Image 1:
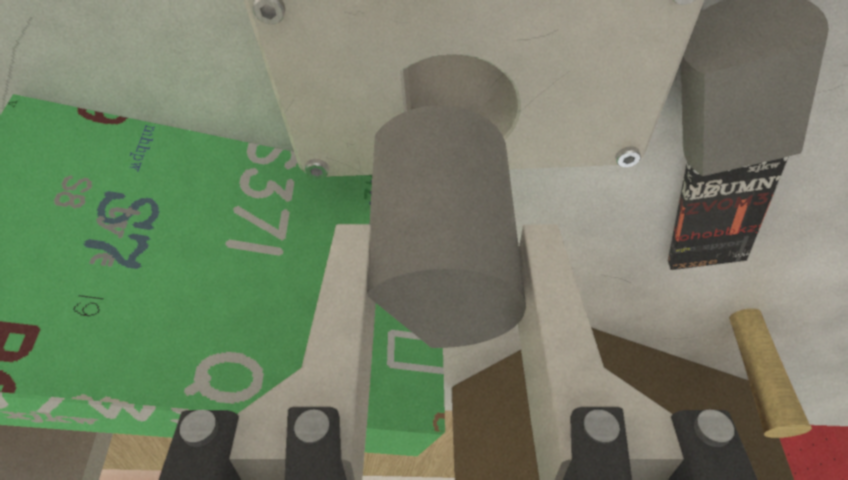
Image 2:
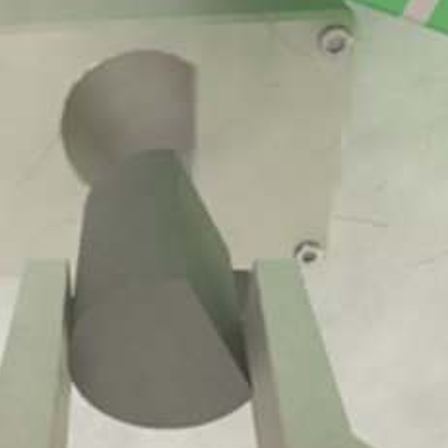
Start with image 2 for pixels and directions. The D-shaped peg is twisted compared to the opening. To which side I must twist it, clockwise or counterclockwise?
Clockwise
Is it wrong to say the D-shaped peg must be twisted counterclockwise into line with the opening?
Yes
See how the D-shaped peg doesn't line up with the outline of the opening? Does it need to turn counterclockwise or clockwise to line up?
clockwise
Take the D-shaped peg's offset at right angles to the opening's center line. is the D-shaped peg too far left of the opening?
no
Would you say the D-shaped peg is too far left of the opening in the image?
No
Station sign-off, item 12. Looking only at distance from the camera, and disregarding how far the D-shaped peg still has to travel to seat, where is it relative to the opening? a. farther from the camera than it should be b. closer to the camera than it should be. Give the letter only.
a
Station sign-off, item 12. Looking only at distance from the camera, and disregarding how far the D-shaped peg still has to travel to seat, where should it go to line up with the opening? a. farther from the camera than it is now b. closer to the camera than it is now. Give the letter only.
b
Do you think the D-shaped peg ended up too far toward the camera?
No
